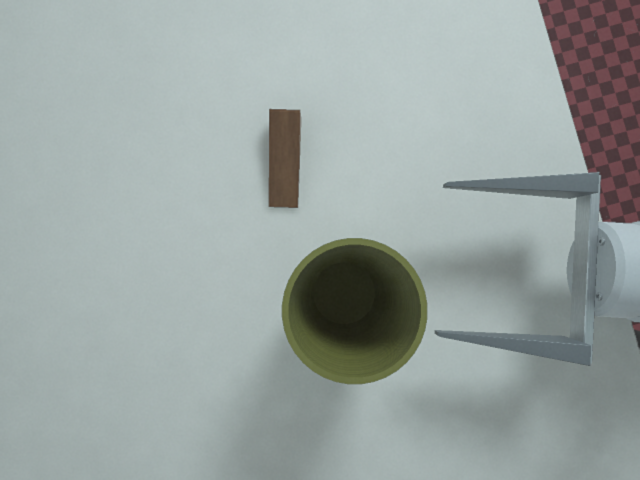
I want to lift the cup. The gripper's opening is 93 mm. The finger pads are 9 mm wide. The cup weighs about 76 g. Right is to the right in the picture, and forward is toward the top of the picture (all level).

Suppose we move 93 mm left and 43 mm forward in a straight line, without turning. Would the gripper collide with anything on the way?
Yes
